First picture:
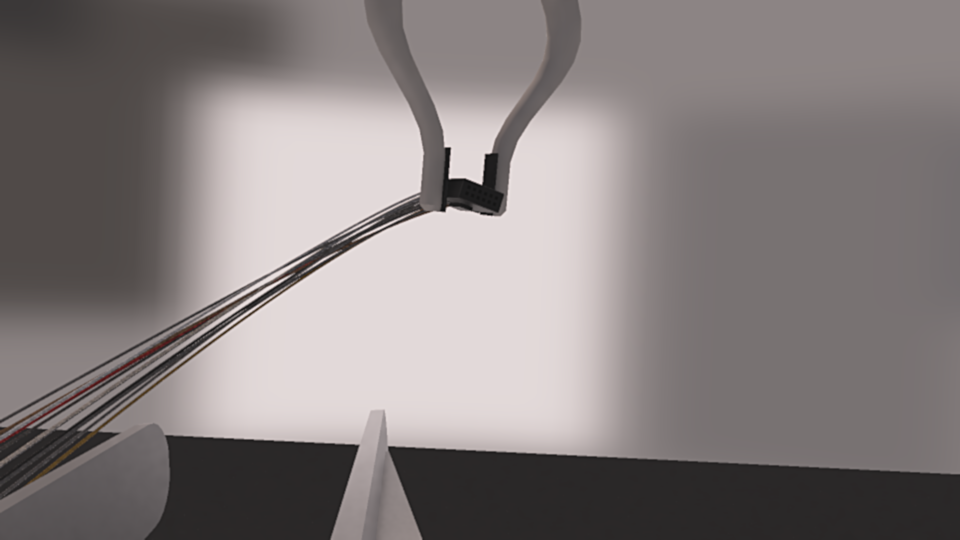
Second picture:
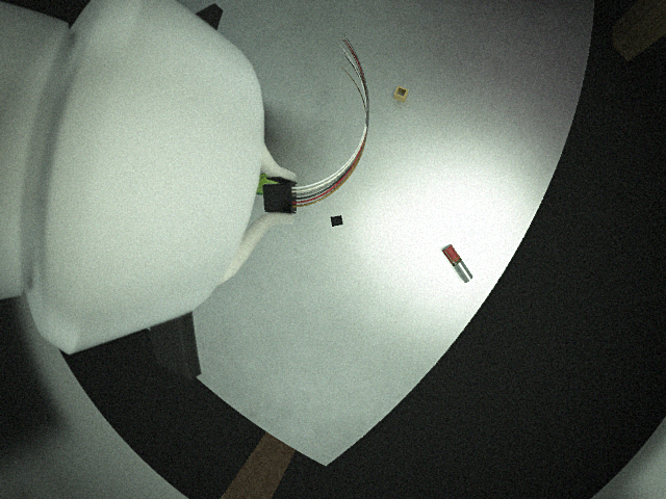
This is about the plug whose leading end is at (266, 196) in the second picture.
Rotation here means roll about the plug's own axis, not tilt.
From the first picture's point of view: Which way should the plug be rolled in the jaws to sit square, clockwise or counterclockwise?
counterclockwise

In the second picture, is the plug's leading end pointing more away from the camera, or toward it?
away
